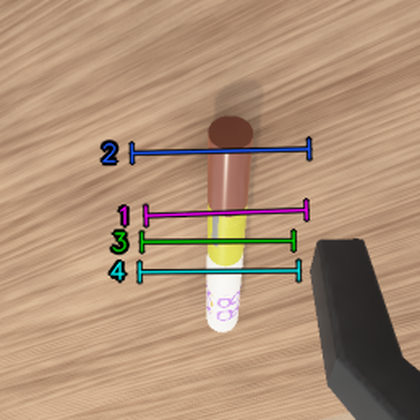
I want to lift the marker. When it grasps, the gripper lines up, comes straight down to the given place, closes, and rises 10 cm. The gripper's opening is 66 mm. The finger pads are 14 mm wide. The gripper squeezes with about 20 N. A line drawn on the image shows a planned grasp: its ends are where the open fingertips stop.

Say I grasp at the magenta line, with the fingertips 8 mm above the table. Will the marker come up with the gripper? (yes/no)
yes
